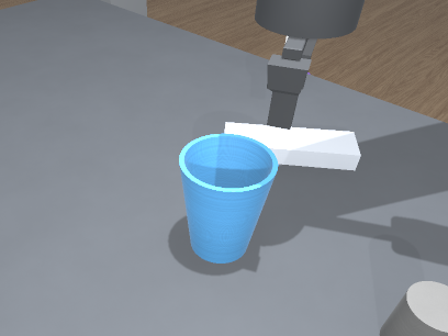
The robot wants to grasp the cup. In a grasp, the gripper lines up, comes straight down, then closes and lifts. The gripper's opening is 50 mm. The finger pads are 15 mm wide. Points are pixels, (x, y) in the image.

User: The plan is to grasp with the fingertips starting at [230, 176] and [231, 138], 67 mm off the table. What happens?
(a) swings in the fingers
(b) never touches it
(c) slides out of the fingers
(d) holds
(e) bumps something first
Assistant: d
